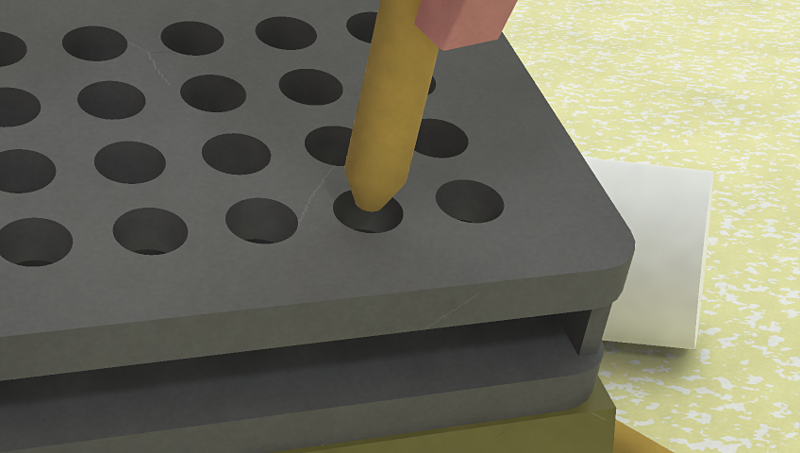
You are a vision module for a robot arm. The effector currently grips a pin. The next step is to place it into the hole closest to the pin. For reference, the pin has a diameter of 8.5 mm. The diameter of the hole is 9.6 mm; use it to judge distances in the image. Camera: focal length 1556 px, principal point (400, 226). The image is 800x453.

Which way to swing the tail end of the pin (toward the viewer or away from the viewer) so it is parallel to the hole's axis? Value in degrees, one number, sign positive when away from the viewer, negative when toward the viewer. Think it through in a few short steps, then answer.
If it were straight, the pin would be seen about 52° from end-on
It's seen about 55° from end-on
Its tail end leans 55 - 52 = 3° away from the viewer, so its tip points toward the viewer
=> -3
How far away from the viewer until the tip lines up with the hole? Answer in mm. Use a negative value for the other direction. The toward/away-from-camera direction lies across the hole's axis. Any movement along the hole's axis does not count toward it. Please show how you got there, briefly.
Tip at (368, 203), hole at (368, 210)
Gap along the axis ≈ 1.3 mm
Pushed straight in, it lands at (367, 210)
Its miss has a component of 0.0 px away from the viewer
Scale that way ≈ 4.57 px/mm
Offset = 0.0 / 4.57 = 0.0 mm
=> 0.0
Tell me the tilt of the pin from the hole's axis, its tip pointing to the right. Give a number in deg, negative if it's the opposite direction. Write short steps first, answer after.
Tip at (368, 203)
30 mm back along its center line: (413, 8)
If it were straight, that would be at (398, 11)
The difference has a component of 14.2 px to the right
At about 8.14 px/mm, that's 14.2 / 8.14 = 1.7 mm
Its tail end leans asin(1.7 / 30) = 3° that way, so its tip points to the left
=> -3
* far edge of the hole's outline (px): (371, 189)
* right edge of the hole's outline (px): (403, 216)
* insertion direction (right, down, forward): [-0.13, 0.77, 0.62]
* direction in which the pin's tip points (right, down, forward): [-0.20, 0.79, 0.58]
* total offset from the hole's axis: 0.1 mm
